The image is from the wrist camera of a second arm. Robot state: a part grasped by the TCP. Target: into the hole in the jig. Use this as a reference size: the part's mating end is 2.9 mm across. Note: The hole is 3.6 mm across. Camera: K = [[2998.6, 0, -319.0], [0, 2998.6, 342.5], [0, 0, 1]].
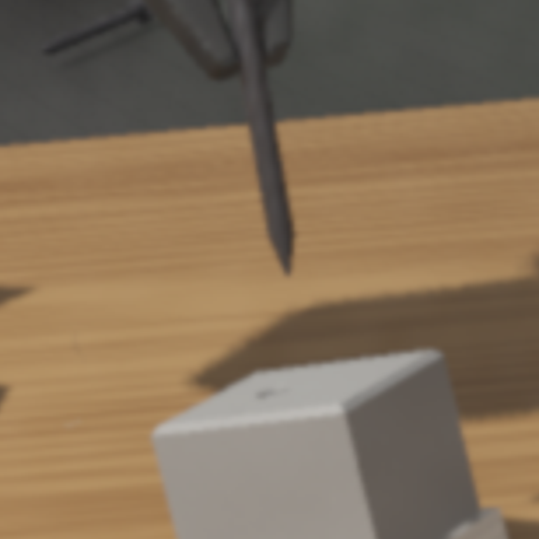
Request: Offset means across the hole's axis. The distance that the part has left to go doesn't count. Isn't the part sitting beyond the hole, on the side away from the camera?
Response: Yes

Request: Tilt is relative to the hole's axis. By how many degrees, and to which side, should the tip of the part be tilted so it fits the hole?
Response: 4° to the right

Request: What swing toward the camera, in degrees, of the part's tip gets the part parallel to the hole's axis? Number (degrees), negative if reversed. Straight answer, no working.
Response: -1

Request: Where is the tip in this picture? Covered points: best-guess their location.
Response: [288, 276]

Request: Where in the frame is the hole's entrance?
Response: [274, 391]

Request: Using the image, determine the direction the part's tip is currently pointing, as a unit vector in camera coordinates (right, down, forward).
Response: [0.19, 0.97, 0.11]

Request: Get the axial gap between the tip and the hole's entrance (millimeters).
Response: 10.0

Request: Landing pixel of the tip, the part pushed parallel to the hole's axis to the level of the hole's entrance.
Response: [311, 367]
